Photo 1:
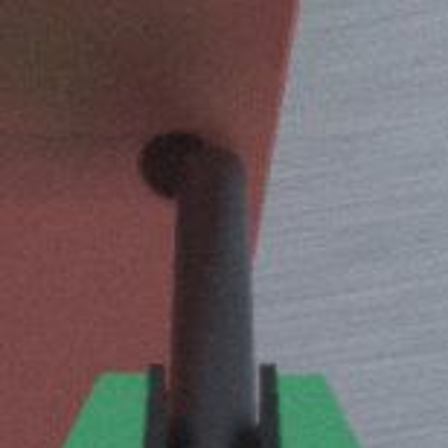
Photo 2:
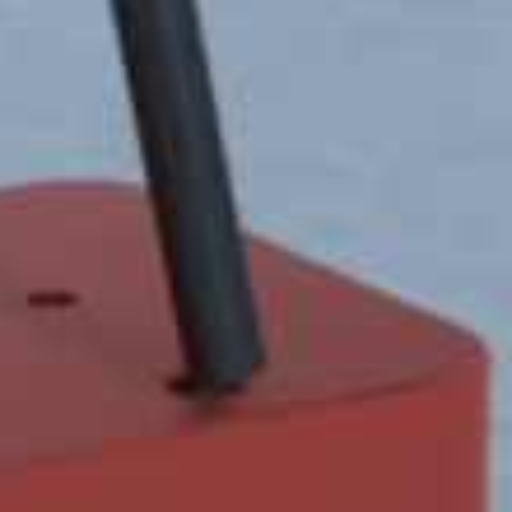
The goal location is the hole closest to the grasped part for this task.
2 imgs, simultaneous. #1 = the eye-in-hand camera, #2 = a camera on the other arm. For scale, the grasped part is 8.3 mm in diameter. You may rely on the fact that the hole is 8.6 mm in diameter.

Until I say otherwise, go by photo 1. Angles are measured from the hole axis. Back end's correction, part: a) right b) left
a

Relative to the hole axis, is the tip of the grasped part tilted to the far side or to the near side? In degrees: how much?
8° to the near side

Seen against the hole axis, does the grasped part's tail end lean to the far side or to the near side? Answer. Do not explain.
far side

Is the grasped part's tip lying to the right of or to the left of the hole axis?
right

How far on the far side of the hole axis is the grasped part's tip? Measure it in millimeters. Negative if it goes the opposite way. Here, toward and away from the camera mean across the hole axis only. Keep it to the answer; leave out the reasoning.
+1
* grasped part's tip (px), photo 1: x=212, y=177
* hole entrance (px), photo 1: x=177, y=168
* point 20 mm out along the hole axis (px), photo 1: x=192, y=231
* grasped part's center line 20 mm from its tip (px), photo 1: x=212, y=270
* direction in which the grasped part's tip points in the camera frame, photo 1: [0.00, -0.37, 0.93]
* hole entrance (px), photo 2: x=205, y=382
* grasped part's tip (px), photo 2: x=226, y=369
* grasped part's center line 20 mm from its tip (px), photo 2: x=189, y=184
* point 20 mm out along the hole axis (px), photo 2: x=204, y=194
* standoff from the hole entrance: 2 mm
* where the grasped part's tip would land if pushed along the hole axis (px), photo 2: x=226, y=392
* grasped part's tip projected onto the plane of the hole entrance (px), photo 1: x=210, y=170

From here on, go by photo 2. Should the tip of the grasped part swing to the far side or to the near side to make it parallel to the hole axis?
near side
